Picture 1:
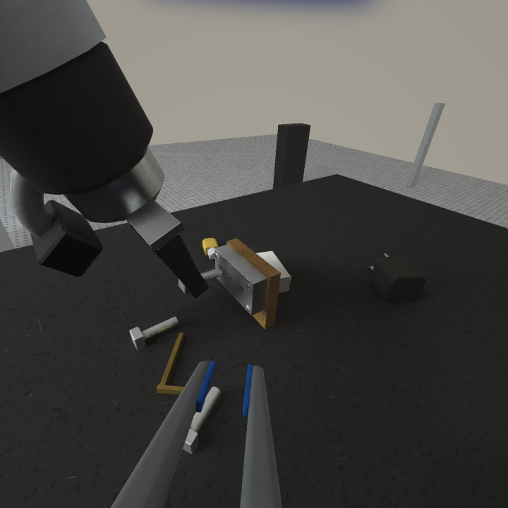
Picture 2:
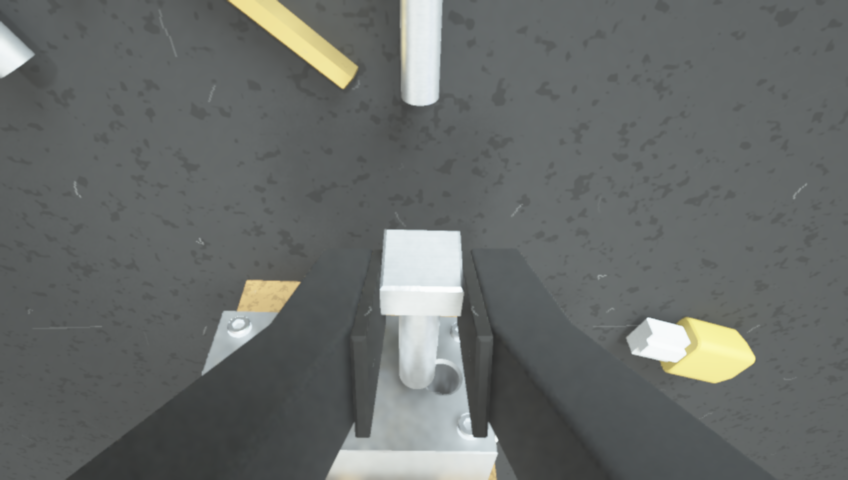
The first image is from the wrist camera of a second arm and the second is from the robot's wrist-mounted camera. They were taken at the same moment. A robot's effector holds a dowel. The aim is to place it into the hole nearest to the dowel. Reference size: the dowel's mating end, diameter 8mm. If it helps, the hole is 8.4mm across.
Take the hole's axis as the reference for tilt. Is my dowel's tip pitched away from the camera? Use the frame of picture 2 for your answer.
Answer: Yes.
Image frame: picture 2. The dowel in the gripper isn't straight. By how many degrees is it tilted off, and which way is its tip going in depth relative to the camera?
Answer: 4°, tip away from the camera
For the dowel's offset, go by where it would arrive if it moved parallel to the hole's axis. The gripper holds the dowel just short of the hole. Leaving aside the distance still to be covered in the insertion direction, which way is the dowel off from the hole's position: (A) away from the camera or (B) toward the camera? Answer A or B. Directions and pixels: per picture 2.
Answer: B
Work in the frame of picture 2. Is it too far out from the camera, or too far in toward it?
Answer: Too far in toward the camera, 2.1 mm.
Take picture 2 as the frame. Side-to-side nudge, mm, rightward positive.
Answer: 5.8 mm
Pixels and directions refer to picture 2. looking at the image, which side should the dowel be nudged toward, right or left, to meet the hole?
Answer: right
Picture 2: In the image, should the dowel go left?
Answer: No
